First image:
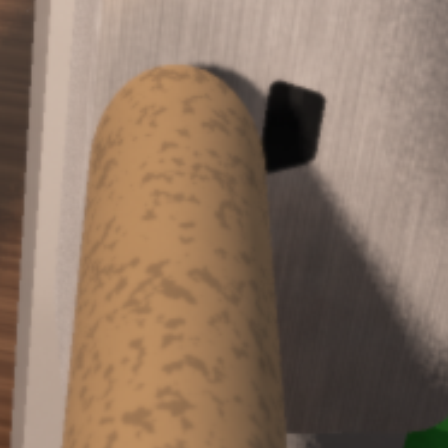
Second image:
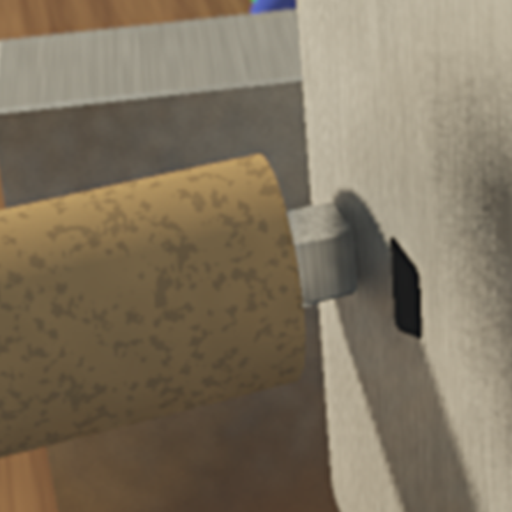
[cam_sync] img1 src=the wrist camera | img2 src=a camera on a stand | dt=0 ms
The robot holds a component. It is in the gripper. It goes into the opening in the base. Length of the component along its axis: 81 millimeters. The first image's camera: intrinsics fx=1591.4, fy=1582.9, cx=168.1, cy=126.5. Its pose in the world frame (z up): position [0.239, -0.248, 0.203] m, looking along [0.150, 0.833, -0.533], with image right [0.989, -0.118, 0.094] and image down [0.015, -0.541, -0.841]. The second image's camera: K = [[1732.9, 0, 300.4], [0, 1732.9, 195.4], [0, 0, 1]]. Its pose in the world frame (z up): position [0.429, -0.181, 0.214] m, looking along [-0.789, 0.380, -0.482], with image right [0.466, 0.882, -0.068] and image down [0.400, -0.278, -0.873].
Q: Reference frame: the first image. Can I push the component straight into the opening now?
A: No. Tilt the component's rear end 7 degrees right and 3 degrees away from the camera, pivoting on its leading end. Twist it 7 degrees clockwise, as seen from its rear end. Shift the component 0.013 m right and 0.004 m away from the camera. Then push it straight in.
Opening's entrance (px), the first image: (292,128)
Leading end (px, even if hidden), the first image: (177,136)
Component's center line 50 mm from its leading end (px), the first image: (175,438)
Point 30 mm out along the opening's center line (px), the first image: (347,291)
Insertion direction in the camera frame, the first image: [-0.12, -0.54, 0.83]
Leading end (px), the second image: (346,252)
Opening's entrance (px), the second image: (406,293)
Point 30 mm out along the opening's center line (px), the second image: (170,375)
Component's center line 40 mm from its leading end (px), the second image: (24,329)
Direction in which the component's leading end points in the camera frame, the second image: [0.94, -0.21, 0.28]
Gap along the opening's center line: 0.001 m
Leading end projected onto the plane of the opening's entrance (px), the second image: (350,251)
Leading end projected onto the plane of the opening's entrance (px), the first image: (177,133)
